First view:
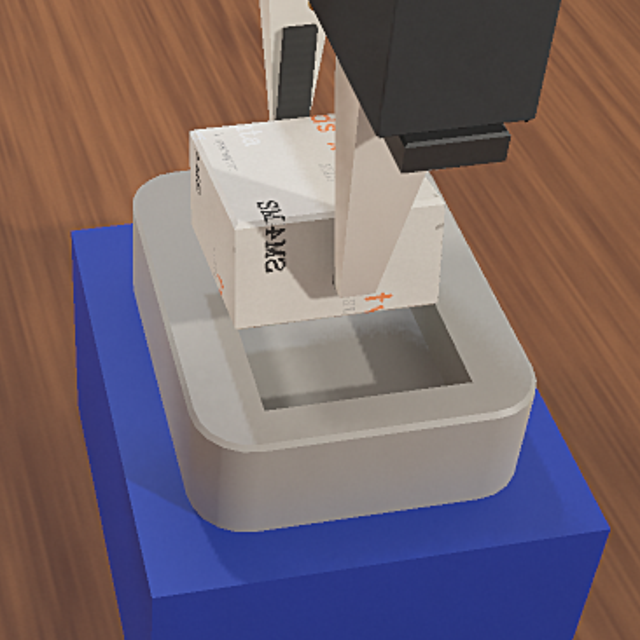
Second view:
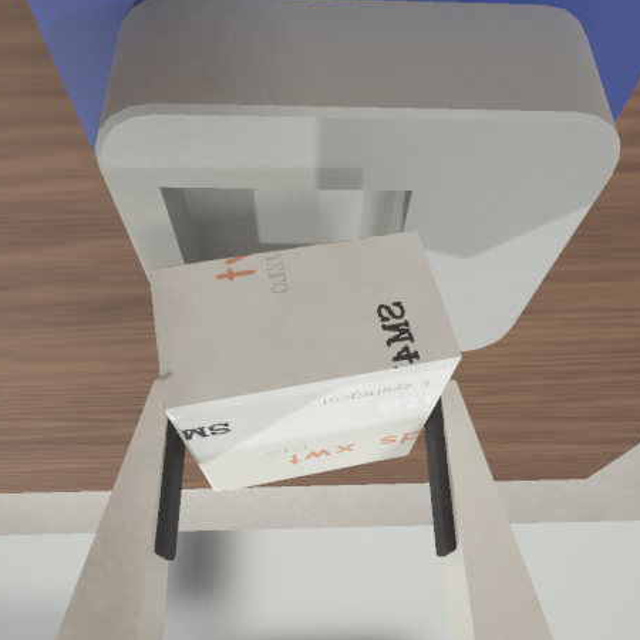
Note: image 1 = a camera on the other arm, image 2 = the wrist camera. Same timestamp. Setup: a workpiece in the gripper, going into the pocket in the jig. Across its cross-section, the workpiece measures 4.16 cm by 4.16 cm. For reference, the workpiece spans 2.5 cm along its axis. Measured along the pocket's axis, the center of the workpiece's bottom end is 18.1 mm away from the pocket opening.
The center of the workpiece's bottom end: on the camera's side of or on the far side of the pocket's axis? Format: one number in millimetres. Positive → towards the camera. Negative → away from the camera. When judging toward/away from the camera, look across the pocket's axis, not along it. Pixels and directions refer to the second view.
+8.3
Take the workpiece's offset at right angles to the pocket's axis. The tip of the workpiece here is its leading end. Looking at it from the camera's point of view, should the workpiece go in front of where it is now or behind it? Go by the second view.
behind
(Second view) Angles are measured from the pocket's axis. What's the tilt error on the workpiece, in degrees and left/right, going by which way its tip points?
11° left
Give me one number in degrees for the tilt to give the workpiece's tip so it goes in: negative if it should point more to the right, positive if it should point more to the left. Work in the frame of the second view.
-11°
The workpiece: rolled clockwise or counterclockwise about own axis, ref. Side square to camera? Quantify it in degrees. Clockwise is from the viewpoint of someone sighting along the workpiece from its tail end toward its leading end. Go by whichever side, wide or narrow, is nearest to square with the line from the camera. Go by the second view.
Clockwise, 5 degrees
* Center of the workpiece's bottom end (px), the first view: [308, 264]
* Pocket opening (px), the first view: [338, 320]
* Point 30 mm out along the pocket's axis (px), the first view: [351, 219]
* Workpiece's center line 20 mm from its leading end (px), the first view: [310, 182]
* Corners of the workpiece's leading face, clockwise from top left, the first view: [196, 228], [369, 207], [431, 304], [238, 329]
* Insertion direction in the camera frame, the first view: [0.02, 0.77, 0.64]
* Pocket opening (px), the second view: [290, 269]
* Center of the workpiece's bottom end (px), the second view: [289, 319]
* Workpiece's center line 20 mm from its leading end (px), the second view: [311, 415]
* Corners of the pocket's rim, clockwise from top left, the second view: [159, 187], [412, 190], [380, 325], [204, 325]
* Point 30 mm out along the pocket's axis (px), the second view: [289, 395]
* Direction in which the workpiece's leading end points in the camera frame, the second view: [-0.21, -0.90, 0.37]
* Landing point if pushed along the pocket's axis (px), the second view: [290, 243]
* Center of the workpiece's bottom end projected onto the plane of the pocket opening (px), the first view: [301, 324]
